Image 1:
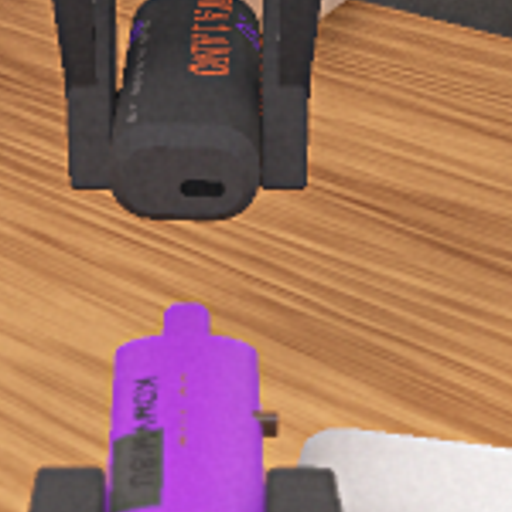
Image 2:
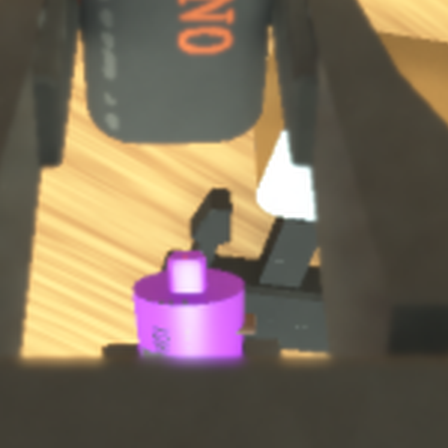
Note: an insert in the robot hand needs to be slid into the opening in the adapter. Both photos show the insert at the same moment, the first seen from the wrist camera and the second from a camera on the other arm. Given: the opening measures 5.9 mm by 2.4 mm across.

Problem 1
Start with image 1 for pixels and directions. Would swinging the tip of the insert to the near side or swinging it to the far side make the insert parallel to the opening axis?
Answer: far side
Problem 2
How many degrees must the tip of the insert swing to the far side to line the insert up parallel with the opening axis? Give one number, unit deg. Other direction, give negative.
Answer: 2
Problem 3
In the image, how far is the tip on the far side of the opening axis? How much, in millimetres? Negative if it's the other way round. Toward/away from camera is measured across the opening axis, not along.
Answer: -1.5
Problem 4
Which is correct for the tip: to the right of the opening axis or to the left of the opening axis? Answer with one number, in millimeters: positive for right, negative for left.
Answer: -0.9
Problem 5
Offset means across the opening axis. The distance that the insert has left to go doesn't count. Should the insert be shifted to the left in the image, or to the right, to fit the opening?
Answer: It should be shifted to the right.
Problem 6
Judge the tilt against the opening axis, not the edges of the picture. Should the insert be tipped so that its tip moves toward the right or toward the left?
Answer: Its tip should move toward the right.
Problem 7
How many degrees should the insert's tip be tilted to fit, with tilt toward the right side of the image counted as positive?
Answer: 2°
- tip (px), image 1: (186, 308)
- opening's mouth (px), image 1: (202, 188)
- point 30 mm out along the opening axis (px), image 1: (194, 317)
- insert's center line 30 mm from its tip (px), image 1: (185, 489)
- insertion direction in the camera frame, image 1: [0.04, -0.68, 0.73]
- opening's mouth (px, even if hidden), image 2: (196, 99)
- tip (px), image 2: (186, 255)
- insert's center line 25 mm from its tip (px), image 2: (190, 340)
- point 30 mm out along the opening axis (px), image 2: (192, 242)
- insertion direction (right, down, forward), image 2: [0.01, -0.69, -0.72]
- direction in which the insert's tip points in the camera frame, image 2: [-0.03, -0.66, -0.75]
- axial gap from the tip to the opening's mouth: 30.6 mm
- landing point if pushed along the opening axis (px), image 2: (189, 109)
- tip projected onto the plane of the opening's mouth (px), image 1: (196, 178)
